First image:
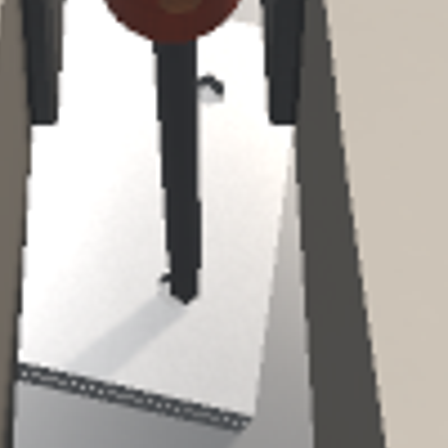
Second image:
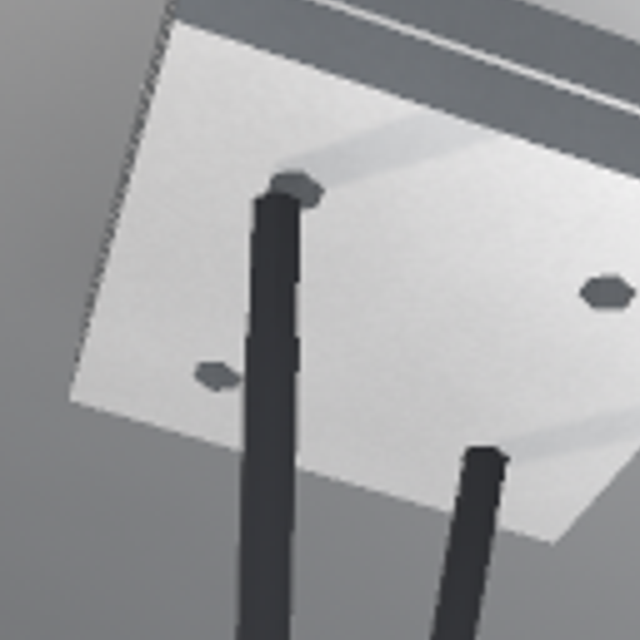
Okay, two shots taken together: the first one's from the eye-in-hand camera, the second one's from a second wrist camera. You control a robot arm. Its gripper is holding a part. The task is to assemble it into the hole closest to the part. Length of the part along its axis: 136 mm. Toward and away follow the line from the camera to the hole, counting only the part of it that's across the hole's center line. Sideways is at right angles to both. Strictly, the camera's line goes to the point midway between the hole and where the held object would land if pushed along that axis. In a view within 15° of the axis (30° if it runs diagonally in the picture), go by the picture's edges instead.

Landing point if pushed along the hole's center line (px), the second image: [279, 185]
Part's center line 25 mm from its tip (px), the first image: [182, 217]
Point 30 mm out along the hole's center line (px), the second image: [224, 582]
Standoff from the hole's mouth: 1.5 mm
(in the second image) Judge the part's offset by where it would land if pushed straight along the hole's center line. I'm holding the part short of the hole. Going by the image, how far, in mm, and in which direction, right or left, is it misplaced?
1.2 mm, left
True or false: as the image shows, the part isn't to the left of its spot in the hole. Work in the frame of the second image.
False
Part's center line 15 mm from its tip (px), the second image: [270, 408]
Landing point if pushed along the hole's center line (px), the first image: [184, 291]
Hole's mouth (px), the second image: [295, 191]
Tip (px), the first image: [185, 288]
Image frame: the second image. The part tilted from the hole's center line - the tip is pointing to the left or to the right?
Left
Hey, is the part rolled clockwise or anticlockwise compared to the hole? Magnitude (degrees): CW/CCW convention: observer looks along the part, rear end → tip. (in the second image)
Hard to tell from this view: probably between 15° clockwise and 16° anticlockwise. I'd look again from closer, or from another side.
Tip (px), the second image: [276, 205]
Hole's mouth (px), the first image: [174, 288]
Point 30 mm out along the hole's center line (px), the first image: [209, 213]
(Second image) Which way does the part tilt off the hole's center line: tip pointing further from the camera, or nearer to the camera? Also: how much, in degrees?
2° nearer
